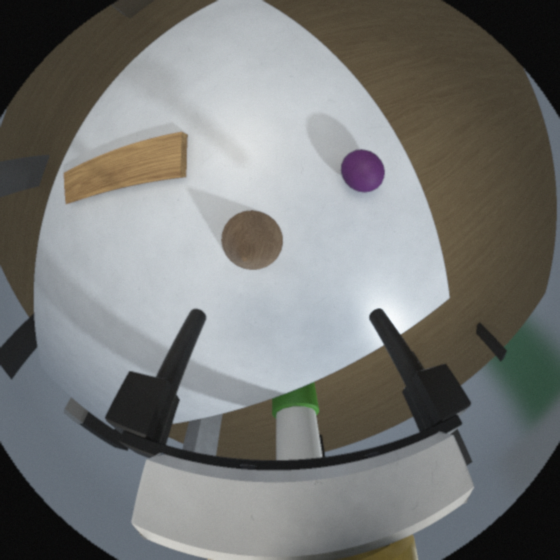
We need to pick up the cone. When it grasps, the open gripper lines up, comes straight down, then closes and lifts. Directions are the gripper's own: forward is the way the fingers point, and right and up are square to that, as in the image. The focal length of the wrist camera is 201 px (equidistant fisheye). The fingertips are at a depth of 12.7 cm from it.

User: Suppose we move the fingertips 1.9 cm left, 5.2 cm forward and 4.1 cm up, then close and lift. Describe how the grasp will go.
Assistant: The fingers miss it, and close on air.

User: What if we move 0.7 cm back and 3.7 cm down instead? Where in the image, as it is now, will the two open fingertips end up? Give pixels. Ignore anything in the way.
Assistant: (214, 359) and (358, 357)

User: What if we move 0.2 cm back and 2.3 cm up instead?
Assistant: (200, 285) and (377, 286)
